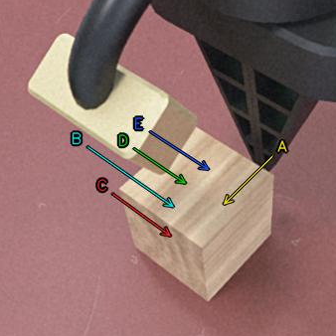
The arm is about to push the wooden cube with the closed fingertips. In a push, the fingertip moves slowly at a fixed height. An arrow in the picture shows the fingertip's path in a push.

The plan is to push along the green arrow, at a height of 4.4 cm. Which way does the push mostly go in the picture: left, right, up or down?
right

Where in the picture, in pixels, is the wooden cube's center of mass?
(200, 213)

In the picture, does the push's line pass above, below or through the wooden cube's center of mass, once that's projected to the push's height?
Through it

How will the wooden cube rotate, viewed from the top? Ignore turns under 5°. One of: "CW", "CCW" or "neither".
neither
